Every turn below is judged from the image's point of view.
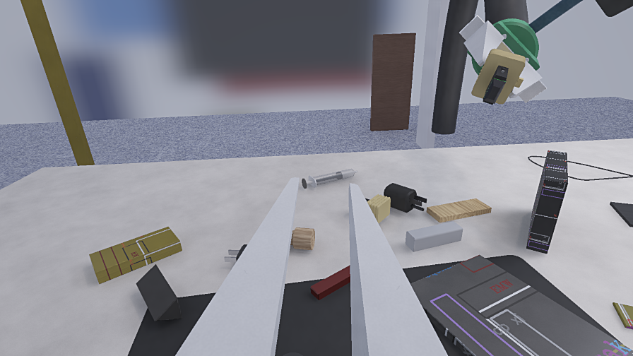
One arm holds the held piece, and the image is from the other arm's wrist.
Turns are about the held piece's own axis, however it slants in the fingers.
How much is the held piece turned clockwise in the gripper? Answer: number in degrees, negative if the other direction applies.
-27.1
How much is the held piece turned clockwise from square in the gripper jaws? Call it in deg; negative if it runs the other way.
-27.1
